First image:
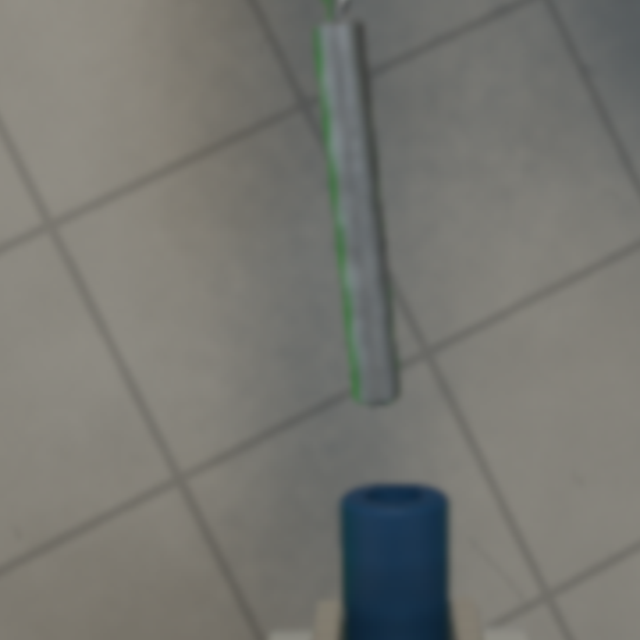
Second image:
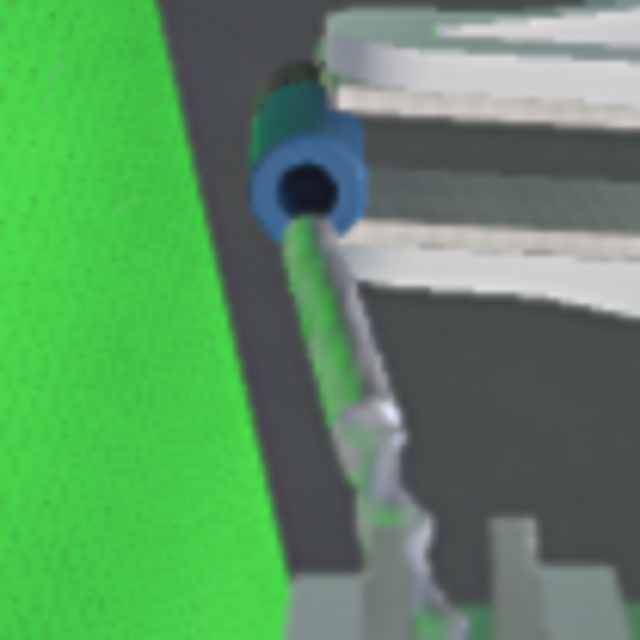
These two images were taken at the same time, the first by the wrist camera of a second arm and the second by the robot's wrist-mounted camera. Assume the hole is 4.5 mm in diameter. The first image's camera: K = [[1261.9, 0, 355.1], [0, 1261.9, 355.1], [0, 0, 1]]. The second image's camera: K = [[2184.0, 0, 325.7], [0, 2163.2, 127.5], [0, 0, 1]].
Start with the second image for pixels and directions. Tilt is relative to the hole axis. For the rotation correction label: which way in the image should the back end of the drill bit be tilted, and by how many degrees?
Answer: Left, 6.5°

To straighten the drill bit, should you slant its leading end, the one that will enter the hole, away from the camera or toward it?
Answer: away

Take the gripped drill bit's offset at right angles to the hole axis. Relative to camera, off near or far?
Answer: Far

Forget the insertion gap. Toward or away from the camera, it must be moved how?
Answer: Toward the camera
